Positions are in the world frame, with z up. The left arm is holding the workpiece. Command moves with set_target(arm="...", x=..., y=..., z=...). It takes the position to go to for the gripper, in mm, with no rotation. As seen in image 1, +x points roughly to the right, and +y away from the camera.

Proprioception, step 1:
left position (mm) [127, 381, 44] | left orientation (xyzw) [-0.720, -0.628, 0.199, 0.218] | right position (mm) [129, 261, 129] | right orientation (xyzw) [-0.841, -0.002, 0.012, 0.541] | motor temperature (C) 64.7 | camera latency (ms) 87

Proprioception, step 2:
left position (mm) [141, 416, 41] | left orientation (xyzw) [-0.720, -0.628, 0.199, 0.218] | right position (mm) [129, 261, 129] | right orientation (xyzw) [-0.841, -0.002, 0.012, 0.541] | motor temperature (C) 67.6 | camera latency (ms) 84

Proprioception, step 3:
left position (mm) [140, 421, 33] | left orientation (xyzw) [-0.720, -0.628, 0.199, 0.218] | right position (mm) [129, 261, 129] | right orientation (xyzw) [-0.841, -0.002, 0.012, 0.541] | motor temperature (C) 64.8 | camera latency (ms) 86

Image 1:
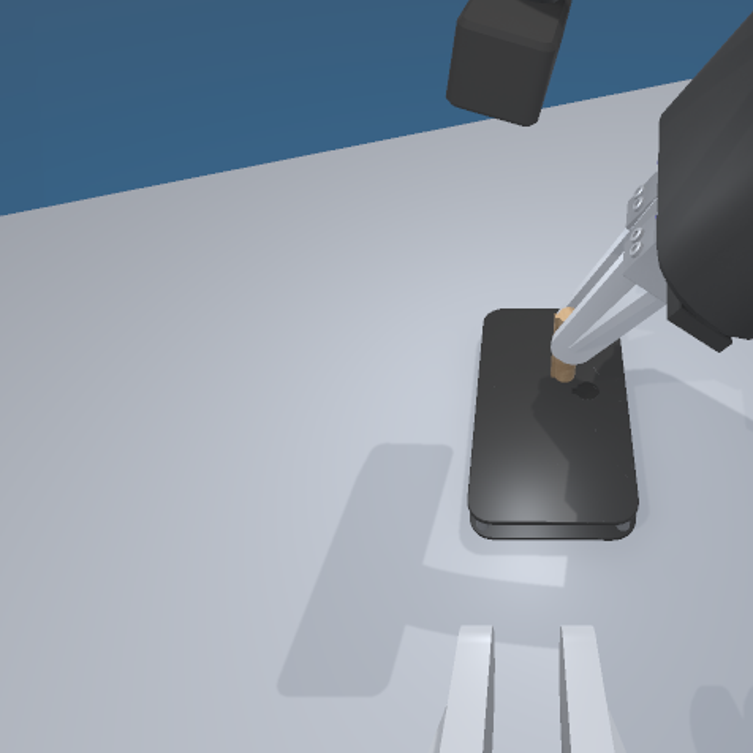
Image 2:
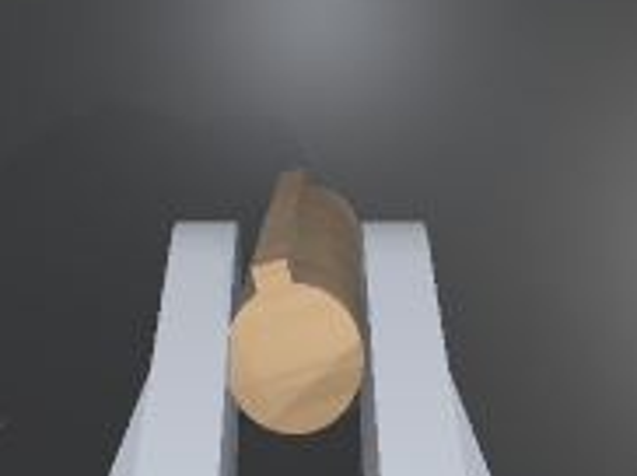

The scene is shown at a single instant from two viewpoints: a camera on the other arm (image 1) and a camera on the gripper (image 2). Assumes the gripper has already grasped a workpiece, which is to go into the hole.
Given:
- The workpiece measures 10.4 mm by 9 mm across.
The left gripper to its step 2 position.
set_target(arm="left", x=141, y=416, z=41)

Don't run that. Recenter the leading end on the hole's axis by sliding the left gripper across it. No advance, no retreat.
set_target(arm="left", x=150, y=413, z=33)
